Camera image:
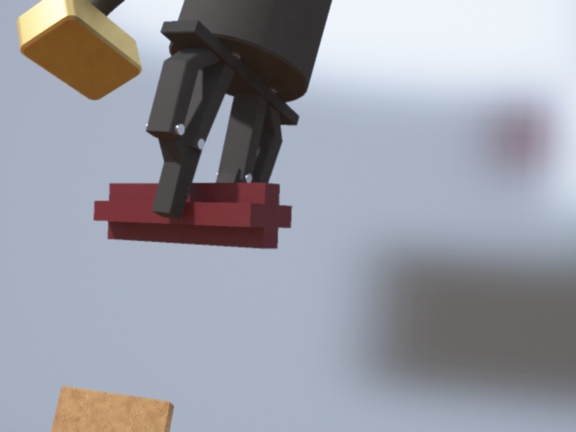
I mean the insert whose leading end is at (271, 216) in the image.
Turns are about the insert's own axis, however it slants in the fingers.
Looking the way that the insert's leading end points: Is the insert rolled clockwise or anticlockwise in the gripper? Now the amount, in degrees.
Clockwise, 18.0°

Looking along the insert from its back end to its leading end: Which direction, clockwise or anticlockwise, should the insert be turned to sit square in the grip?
Anticlockwise

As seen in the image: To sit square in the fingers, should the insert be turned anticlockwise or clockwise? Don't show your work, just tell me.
Clockwise

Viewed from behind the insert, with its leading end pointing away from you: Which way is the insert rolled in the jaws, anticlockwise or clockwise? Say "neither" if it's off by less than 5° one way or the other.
Clockwise
